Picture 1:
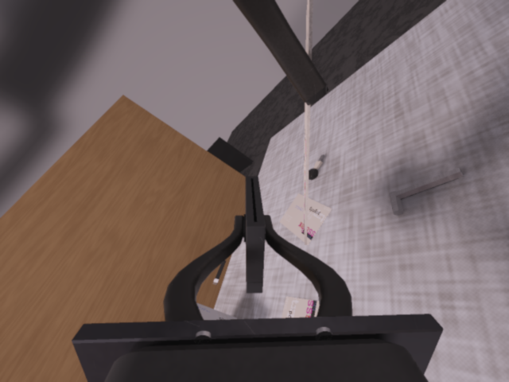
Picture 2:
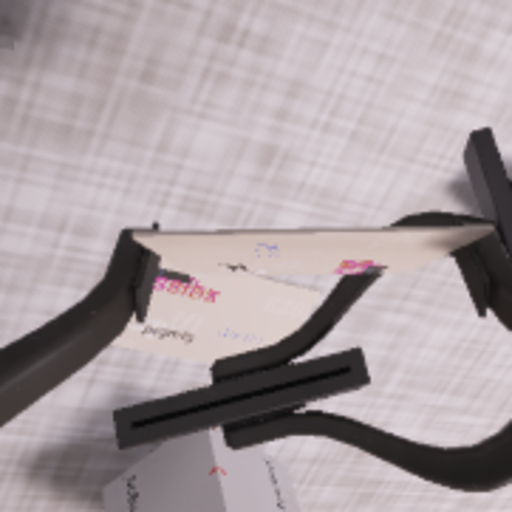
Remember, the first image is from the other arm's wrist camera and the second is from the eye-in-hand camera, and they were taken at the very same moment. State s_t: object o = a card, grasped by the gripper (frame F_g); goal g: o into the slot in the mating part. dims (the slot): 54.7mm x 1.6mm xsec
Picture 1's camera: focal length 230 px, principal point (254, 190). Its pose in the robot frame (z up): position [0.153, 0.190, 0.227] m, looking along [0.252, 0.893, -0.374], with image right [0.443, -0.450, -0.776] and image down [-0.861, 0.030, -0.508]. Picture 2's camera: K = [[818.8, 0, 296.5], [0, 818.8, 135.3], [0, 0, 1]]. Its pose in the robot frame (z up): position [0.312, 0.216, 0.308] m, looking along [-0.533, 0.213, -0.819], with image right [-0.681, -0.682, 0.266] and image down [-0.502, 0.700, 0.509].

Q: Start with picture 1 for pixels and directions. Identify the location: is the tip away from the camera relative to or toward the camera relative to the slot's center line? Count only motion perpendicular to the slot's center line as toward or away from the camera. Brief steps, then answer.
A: Tip at (304, 210), slot at (253, 196)
Gap along the axis ≈ 2.3 mm
Pushed straight in, it lands at (304, 214)
Its miss has a component of 14.4 px toward the camera
Scale that way ≈ 0.88 px/mm
Offset = 14.4 / 0.88 = 16.4 mm
Answer: toward
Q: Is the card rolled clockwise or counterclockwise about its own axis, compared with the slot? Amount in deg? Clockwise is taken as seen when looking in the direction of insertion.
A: 13° clockwise
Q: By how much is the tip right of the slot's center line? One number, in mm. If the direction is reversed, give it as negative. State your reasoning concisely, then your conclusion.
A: Tip at (304, 210), slot at (253, 196)
Gap along the axis ≈ 2.3 mm
Pushed straight in, it lands at (304, 214)
Its miss has a component of 51.8 px right
Scale that way ≈ 1.82 px/mm
Offset = 51.8 / 1.82 = 28.5 mm
Answer: 28.5
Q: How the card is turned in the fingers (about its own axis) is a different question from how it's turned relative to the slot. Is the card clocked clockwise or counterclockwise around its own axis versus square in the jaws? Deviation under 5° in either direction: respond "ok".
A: ok
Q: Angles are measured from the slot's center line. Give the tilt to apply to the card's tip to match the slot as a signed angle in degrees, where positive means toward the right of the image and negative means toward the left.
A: -5°
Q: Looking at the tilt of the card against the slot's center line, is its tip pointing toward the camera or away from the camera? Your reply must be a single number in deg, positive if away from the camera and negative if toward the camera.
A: 1
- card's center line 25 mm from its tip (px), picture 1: (305, 164)
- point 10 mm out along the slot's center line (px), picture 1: (253, 180)
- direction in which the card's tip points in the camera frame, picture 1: [0.08, 0.89, 0.44]
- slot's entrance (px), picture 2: (242, 397)
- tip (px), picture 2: (299, 272)
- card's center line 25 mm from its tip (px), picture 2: (302, 264)
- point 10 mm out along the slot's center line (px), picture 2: (239, 396)
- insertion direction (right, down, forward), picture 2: [0.00, 0.32, 0.95]
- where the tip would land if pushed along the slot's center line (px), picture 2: (300, 274)
